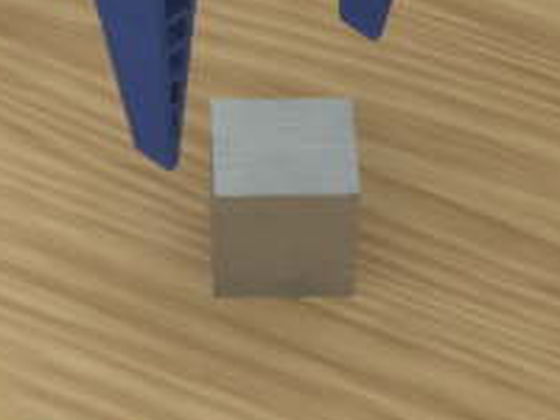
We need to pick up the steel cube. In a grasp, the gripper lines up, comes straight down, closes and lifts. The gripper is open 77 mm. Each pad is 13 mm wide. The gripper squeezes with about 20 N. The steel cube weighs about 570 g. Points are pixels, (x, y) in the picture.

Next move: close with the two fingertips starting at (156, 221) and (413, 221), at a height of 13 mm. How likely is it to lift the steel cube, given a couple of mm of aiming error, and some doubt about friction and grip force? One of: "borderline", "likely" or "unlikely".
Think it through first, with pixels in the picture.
Way in: clear.
The fingers overlap it by 29 mm from their tips.
Width at the pads: 41 mm
Once gripped, the pads press on it head-on.
Weight: about 570 g
Center of mass: (282, 198), 2 mm horizontally from the middle of where it's gripped
The pads can hold that.
Answer: likely
